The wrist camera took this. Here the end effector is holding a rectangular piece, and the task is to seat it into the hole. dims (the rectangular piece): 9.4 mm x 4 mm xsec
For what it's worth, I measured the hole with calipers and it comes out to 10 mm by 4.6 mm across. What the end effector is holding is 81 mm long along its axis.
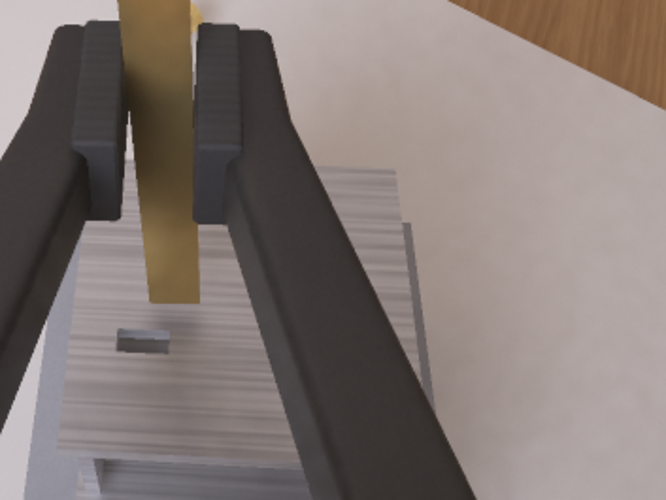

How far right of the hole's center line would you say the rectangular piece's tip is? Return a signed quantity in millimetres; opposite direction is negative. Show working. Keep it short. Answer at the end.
Lower end at (174, 293), hole at (143, 341)
Gap along the axis ≈ 6.5 mm
Pushed straight in, it lands at (175, 309)
Its miss has a component of 33.7 px right
Scale that way ≈ 5.25 px/mm
Offset = 33.7 / 5.25 = 6.4 mm
Final answer: 6.4
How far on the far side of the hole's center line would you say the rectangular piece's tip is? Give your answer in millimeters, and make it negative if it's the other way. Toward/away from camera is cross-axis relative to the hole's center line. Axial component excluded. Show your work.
Lower end at (174, 293), hole at (143, 341)
Gap along the axis ≈ 6.5 mm
Pushed straight in, it lands at (175, 309)
Its miss has a component of 30.4 px away from the camera
Scale that way ≈ 4.95 px/mm
Offset = 30.4 / 4.95 = 6.1 mm
Final answer: 6.1
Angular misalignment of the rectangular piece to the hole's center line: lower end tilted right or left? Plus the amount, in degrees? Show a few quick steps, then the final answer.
Lower end at (174, 293)
50 mm back along its center line: (163, 124)
If it were straight, that would be at (172, 138)
The difference has a component of 7.9 px left
At about 6.67 px/mm, that's 7.9 / 6.67 = 1.2 mm
Its upper end leans asin(1.2 / 50) = 1° that way, so its lower end points right
Final answer: 1° right
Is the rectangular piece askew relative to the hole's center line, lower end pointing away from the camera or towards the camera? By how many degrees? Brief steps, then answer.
Lower end at (174, 293)
50 mm back along its center line: (163, 124)
If it were straight, that would be at (172, 138)
The difference has a component of 15.7 px away from the camera
At about 5.43 px/mm, that's 15.7 / 5.43 = 2.9 mm
Its upper end leans asin(2.9 / 50) = 3° that way, so its lower end points towards the camera
Final answer: 3° towards
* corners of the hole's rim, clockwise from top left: (117, 328), (169, 330), (168, 354), (115, 351)
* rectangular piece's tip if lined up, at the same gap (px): (141, 326)
